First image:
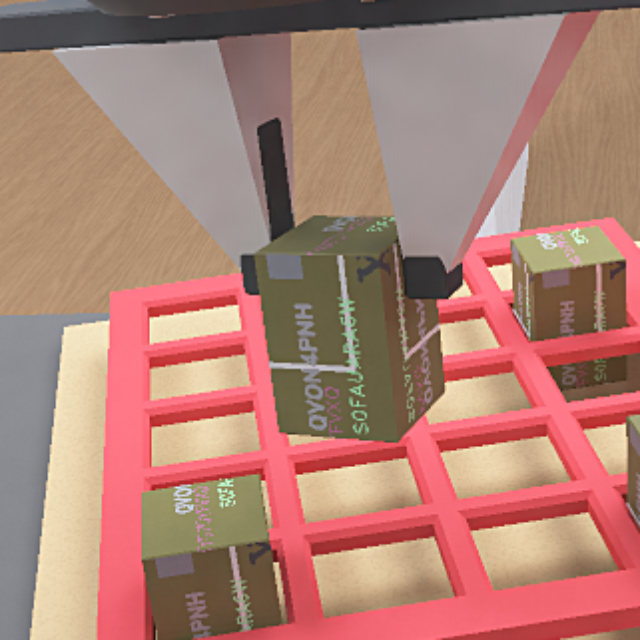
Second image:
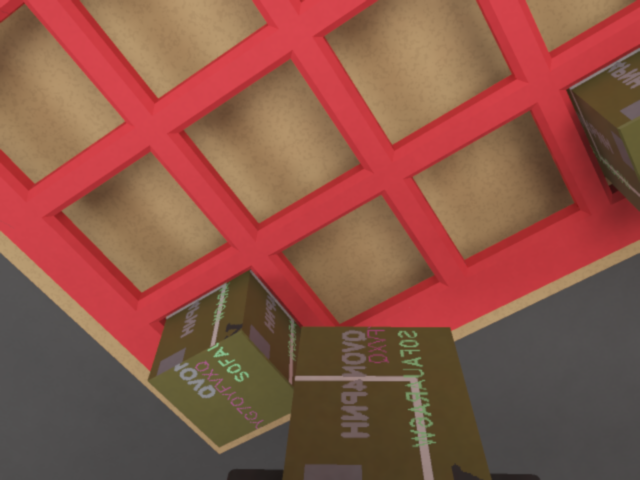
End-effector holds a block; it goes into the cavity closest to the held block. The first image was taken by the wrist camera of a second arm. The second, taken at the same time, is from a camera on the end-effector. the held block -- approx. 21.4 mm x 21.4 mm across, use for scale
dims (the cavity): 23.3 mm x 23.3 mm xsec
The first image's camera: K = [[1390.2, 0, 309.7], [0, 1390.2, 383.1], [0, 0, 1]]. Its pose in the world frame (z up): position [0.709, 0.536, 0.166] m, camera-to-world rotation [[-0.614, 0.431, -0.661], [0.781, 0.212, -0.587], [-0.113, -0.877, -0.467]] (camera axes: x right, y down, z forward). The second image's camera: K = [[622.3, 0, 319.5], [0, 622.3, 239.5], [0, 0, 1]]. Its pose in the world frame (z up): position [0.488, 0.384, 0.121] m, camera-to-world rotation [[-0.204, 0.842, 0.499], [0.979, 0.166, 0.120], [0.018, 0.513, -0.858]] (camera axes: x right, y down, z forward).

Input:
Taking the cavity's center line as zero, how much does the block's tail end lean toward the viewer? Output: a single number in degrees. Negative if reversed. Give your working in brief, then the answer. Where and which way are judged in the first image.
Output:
Leading end at [363, 413]
30 mm back along its center line: [344, 241]
If it were straight, that would be at [345, 248]
The difference has a component of 8.7 px away from the viewer
At about 2.4 px/mm, that's 8.7 / 2.4 = 3.6 mm
Its tail end leans asin(3.6 / 30) = 7° that way, so its leading end points toward the viewer
Answer: -7
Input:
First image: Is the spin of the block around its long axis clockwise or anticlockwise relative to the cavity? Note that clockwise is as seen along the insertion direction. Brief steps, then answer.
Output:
Across its leading end, its midline runs from [306, 409] to [422, 417]
Matched to the cavity, that would run from [300, 422] to [426, 404]
So it's rolled about 31° clockwise
Answer: Clockwise
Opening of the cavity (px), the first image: [380, 564]
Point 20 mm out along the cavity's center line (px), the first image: [370, 468]
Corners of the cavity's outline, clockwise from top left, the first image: [308, 537], [432, 518], [458, 592], [323, 613]
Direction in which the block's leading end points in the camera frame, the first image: [0.12, 0.93, 0.36]
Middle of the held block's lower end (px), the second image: [374, 385]
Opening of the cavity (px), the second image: [359, 271]
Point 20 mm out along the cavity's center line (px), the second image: [368, 338]
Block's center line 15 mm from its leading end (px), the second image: [378, 458]
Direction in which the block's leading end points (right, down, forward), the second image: [0.04, -0.42, 0.91]
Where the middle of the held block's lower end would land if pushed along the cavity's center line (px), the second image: [359, 271]
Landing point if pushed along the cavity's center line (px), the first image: [380, 563]
